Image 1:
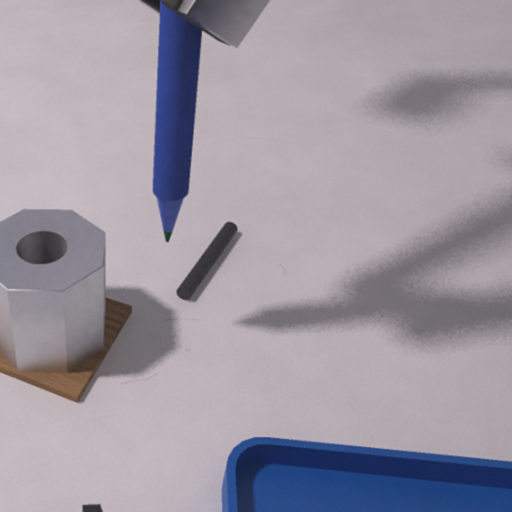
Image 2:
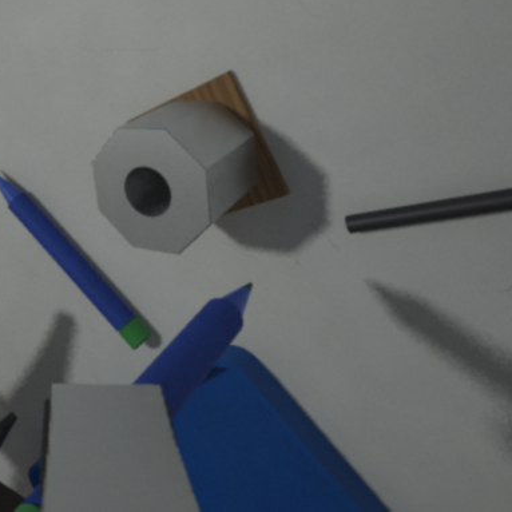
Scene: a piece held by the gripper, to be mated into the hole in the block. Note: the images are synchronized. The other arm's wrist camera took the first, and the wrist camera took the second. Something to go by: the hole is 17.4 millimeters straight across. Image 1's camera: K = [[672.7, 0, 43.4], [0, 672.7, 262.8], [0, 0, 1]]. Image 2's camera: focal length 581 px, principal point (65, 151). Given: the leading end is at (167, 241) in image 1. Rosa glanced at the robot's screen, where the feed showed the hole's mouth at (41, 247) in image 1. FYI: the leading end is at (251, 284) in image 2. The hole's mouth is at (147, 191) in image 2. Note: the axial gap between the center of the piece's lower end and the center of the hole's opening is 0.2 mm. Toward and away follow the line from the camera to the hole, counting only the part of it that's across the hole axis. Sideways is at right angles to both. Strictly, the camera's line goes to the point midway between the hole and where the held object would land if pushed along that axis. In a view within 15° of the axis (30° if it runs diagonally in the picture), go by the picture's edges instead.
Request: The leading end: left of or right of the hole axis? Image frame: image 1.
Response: Right

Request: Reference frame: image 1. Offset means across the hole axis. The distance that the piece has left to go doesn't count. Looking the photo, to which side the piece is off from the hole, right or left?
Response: Right
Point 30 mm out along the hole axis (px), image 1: (35, 172)
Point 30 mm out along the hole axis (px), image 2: (94, 227)
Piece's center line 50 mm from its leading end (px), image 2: (172, 376)
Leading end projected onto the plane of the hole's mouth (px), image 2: (251, 283)
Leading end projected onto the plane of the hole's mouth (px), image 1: (167, 241)

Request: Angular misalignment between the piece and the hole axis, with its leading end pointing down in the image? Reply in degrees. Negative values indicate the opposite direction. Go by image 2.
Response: 1
